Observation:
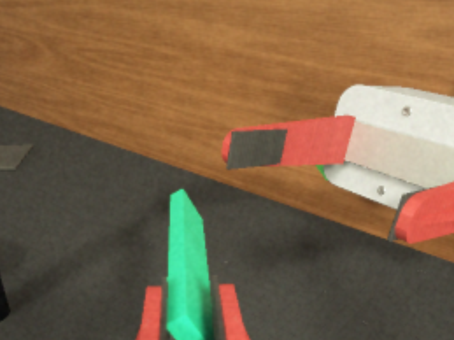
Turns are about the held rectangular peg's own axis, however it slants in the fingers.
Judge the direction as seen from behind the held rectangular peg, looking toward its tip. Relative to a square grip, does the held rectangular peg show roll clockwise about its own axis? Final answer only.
no
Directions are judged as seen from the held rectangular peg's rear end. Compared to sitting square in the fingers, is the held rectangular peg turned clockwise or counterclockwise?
counterclockwise
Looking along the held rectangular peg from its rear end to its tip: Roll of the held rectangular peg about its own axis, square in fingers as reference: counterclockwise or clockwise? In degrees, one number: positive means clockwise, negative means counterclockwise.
-30
